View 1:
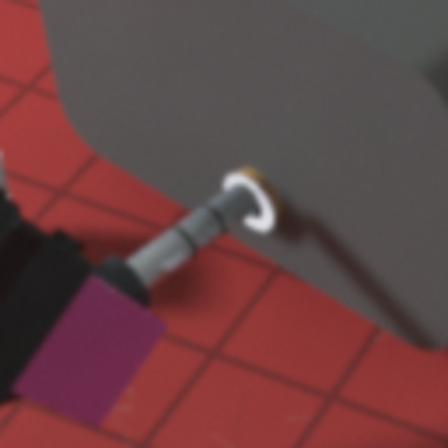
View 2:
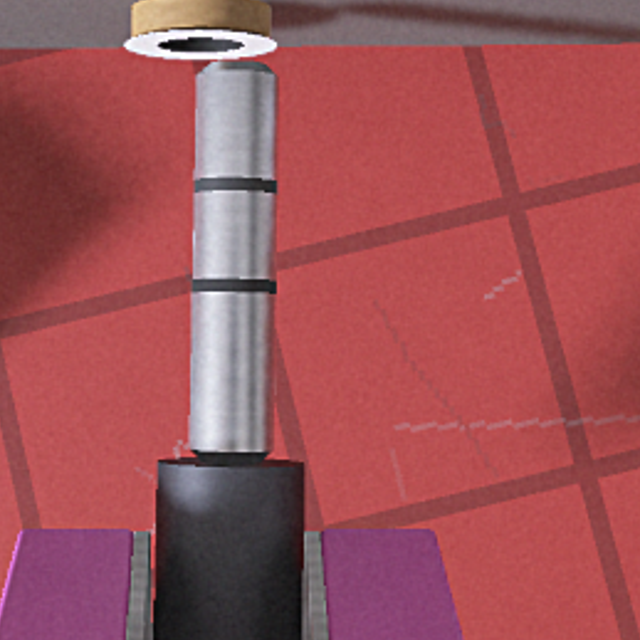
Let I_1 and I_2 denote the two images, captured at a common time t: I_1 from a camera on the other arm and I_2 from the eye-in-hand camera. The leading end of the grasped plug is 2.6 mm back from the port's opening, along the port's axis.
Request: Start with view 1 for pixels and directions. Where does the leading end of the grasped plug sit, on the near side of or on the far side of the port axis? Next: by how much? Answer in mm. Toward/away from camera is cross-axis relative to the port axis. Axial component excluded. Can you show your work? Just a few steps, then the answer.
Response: View 1: leading end at [249, 195], port at [248, 202]
View 2: leading end at [237, 65], port at [200, 45]
Let g be the gap along the axis, d the offset away from view 1's camera, and s the offset downward in view 1
s ≈ -1.0 mm
In view 1 it looks -0.9 mm out along the axis: 0.86 g + 0.51 d = -0.9
In view 2 it looks 2.8 mm across the axis (right is positive): -0.59 d + 0.81 s = 2.8
Solving: g = 2.6 mm, d = -6.1 mm
Answer: 6.1 mm to the near side
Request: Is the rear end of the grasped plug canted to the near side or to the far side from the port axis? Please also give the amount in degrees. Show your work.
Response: If it were straight, the grasped plug would be seen about 59° from end-on
It's seen about 60° from end-on
Its rear end leans 60 - 59 = 1° to the far side, so its leading end points to the near side
Answer: 1° to the far side
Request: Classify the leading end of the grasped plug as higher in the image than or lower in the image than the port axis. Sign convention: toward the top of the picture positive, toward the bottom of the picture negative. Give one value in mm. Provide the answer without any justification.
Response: 1.0
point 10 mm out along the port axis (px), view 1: [211, 230]
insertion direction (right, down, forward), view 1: [0.58, -0.59, 0.56]
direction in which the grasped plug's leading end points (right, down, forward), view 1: [0.60, -0.58, 0.55]
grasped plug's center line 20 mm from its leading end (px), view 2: [233, 326]
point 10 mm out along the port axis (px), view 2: [200, 168]
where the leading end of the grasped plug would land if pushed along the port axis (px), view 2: [237, 31]
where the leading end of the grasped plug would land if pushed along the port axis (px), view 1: [259, 187]
